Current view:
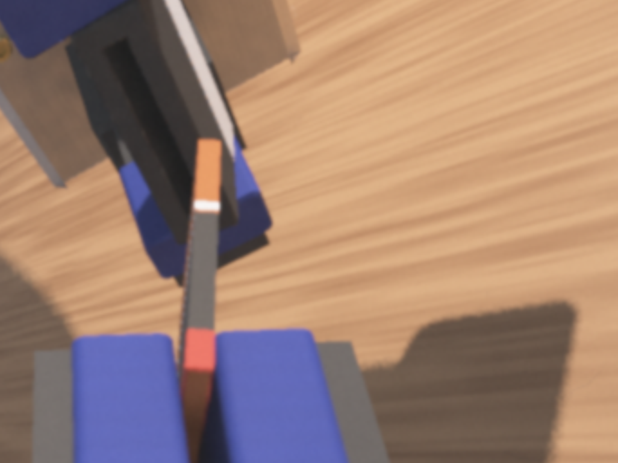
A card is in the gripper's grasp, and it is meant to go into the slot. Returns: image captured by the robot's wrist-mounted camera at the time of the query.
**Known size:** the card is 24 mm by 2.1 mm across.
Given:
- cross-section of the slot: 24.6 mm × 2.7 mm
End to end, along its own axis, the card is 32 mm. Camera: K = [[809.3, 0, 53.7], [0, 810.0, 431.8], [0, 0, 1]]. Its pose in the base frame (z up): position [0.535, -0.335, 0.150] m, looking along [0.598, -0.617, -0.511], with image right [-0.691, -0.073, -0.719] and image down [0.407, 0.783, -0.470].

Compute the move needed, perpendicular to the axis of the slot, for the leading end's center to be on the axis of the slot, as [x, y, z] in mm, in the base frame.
[0.0, -0.3, 6.7]
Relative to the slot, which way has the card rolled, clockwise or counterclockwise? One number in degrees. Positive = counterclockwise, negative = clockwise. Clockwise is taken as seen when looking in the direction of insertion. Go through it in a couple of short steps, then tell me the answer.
Across its leading end, its midline runs from (188,237) to (207,238)
Matched to the slot, that would run from (189,240) to (206,234)
So it's rolled about 27° clockwise
Final answer: -27
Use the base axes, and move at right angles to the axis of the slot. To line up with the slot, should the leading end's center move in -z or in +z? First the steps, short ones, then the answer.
Move right ≈ -4.3 mm, along [-0.77, 0.03, -0.64]
Move away from the camera ≈ -5.1 mm, along [0.64, 0.03, -0.77]
z: -4.3 × -0.64 + -5.1 × -0.77 = 6.7 mm
Final answer: +z
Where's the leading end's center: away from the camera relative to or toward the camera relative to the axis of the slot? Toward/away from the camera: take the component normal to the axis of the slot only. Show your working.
Leading end at (198,237), slot at (160,139)
Gap along the axis ≈ 12.0 mm
Pushed straight in, it lands at (197,177)
Its miss has a component of 39.0 px away from the camera
Scale that way ≈ 7.59 px/mm
Offset = 39.0 / 7.59 = 5.1 mm
Final answer: away
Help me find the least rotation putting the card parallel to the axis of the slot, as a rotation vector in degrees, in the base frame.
[-1, 0, 2]
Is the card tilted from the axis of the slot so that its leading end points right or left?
right
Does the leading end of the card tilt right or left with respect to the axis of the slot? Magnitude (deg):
right, 2 degrees
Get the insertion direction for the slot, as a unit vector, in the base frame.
[0.00, -1.00, -0.05]
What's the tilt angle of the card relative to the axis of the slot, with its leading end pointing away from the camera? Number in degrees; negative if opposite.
-1
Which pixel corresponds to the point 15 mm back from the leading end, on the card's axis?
(192,330)
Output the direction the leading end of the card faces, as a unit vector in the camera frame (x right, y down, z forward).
[0.14, -0.77, 0.62]
